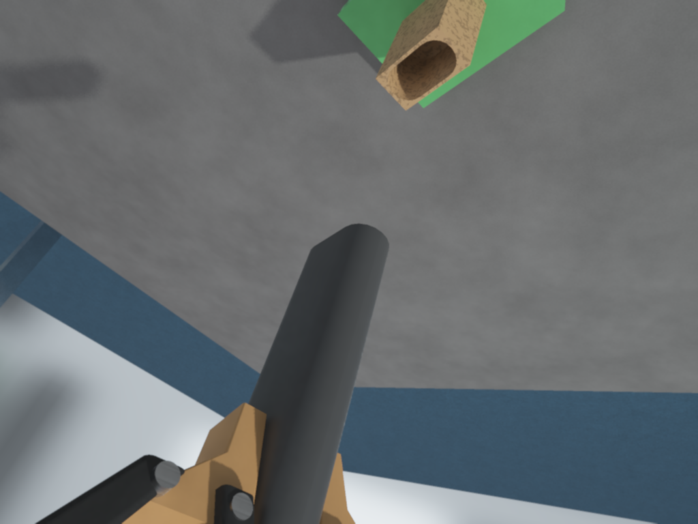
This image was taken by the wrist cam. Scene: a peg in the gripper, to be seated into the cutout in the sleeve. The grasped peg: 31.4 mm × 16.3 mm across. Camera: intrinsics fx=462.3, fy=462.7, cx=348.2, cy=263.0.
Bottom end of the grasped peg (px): (347, 251)
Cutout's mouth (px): (420, 72)
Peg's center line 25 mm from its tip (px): (327, 313)
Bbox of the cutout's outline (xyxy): [387, 40, 456, 100]
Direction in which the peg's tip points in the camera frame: [0.24, -0.73, 0.64]
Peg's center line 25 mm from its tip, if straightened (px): (322, 317)
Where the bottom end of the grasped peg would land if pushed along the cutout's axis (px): (407, 96)
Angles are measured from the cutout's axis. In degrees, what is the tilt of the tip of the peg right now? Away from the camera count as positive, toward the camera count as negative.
+6°
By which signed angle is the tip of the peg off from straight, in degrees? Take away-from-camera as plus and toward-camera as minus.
+6°
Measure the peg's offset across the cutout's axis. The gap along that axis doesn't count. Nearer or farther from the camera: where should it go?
nearer
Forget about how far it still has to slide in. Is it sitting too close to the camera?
No
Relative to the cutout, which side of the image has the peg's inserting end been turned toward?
Left
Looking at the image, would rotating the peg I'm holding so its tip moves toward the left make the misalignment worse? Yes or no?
Yes
